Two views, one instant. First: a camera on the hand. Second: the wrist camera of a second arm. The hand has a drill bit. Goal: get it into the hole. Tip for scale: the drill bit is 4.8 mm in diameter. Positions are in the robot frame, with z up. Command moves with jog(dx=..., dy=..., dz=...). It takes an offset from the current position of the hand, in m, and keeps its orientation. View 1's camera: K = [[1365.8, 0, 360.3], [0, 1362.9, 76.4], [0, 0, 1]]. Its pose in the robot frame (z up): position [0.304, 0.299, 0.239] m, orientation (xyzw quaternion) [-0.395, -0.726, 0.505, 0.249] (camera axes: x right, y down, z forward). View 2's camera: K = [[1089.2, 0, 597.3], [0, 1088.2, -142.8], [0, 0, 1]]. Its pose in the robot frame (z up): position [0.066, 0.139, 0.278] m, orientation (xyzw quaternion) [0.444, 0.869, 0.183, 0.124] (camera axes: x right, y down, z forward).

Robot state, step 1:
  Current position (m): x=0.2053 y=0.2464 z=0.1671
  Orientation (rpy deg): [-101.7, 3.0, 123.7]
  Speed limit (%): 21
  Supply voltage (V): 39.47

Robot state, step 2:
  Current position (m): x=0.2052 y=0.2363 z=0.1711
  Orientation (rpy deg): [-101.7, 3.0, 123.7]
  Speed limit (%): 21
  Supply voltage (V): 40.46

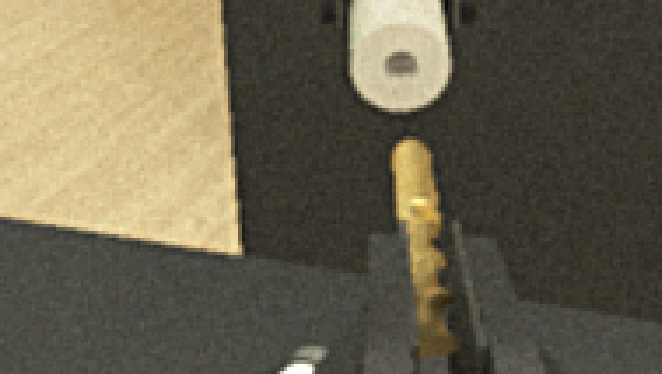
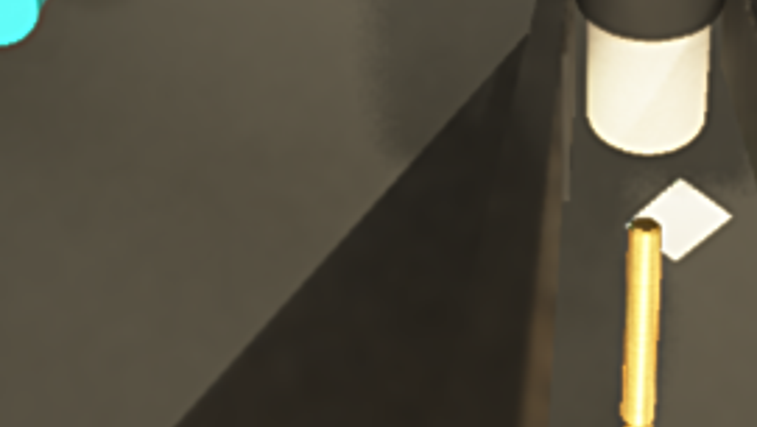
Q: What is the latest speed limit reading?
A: 21%

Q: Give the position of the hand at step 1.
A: x=0.2053 y=0.2464 z=0.1671
